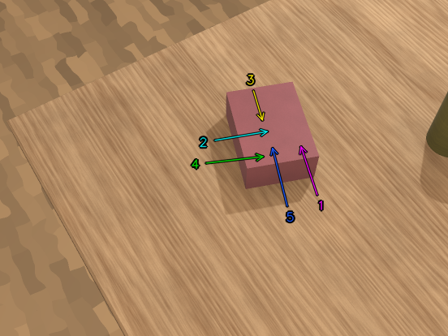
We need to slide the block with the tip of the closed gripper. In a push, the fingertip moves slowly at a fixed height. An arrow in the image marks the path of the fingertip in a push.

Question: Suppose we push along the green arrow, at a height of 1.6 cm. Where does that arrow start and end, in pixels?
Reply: From (206, 163) to (262, 156)

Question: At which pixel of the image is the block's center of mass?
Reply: (269, 134)

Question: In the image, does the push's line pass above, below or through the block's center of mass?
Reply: Below it

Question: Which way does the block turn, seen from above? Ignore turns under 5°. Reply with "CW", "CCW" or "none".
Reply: CCW
